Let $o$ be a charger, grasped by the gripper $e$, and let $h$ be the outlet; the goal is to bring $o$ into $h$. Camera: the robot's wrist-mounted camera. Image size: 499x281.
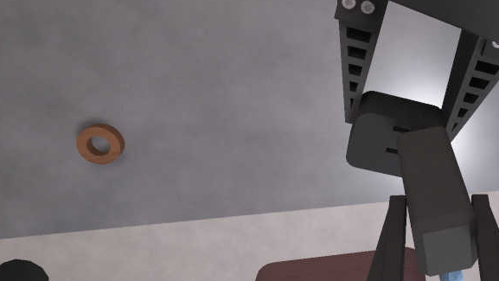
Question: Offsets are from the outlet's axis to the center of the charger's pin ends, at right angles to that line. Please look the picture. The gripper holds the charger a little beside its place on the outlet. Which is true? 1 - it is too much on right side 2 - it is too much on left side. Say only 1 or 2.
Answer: 1

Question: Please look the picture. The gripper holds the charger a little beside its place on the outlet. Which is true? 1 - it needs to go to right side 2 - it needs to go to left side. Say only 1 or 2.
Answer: 2

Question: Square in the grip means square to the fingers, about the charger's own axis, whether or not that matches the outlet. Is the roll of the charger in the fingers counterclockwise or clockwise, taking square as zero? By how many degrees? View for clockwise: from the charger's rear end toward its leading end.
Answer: counterclockwise, 2.9°

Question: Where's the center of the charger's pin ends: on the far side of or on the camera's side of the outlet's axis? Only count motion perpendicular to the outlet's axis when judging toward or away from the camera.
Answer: camera's side

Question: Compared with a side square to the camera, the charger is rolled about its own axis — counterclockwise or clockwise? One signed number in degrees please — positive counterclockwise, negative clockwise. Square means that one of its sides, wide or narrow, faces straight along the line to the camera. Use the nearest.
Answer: -5.0

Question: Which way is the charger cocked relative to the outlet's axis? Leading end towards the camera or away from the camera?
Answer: towards

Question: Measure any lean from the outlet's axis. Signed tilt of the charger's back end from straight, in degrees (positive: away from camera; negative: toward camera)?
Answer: +2.8°

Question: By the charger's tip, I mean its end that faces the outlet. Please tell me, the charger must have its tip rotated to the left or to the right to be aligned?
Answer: To the right.

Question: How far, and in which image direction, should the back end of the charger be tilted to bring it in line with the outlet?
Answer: 8.2° to the left

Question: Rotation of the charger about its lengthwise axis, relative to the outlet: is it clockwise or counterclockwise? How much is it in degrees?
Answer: counterclockwise, 22.8°

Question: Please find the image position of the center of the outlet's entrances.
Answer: (397, 141)

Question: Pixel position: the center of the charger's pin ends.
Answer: (416, 127)

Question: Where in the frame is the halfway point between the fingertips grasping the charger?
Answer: (438, 201)

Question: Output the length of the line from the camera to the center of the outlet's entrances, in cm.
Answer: 20.3 cm

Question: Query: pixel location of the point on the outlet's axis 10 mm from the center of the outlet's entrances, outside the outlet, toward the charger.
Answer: (397, 156)

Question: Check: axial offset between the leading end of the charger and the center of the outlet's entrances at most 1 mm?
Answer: yes

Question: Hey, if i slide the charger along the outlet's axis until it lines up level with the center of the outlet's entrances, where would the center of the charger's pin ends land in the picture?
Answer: (416, 125)

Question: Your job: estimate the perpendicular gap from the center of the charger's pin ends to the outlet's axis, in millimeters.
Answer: 12.5 mm
